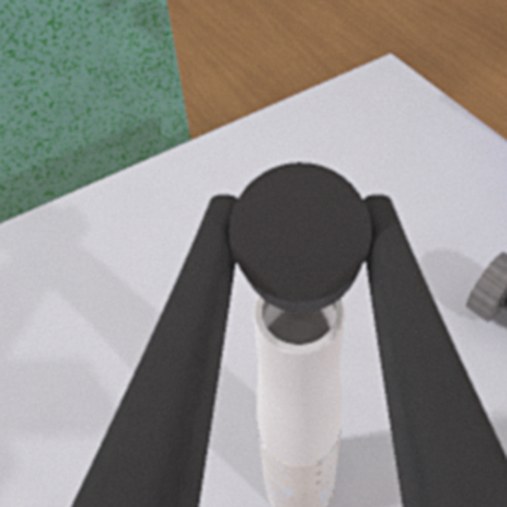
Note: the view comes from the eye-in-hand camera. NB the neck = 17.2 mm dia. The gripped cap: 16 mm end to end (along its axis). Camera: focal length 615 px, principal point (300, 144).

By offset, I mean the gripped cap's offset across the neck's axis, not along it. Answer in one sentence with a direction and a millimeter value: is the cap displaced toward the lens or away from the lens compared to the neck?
It is displaced 3 mm away from the lens.

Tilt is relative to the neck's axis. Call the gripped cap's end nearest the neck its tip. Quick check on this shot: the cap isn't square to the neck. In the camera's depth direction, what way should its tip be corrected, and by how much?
Toward the camera, 25°

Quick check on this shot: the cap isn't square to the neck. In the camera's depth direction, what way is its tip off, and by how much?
Away from the camera, 25°
